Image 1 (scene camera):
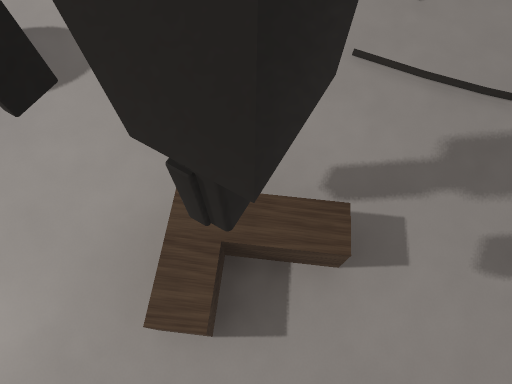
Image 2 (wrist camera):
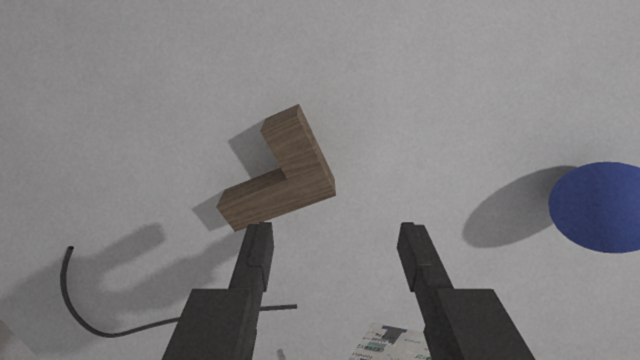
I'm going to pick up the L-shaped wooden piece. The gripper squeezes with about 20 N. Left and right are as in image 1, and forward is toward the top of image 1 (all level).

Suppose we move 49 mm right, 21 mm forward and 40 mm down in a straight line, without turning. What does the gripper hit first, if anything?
Nothing
